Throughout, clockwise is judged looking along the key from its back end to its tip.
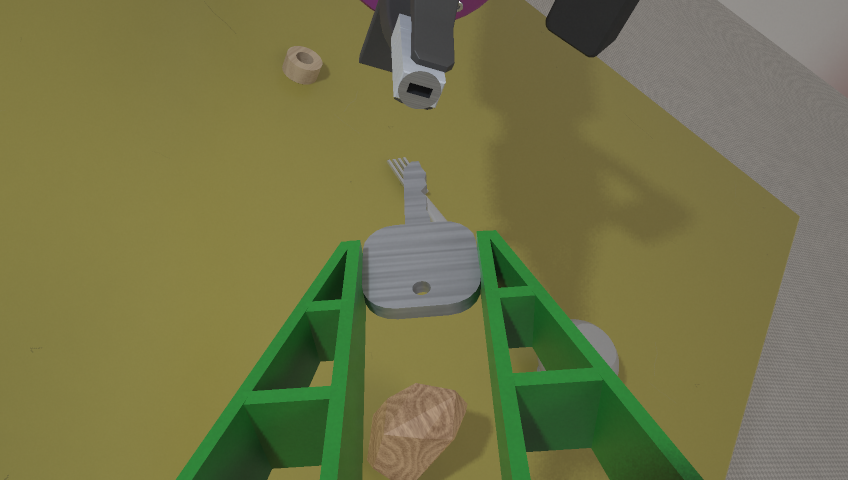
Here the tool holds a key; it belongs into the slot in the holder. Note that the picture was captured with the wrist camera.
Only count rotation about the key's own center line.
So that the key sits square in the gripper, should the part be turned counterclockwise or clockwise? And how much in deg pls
0°
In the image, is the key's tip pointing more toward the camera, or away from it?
away
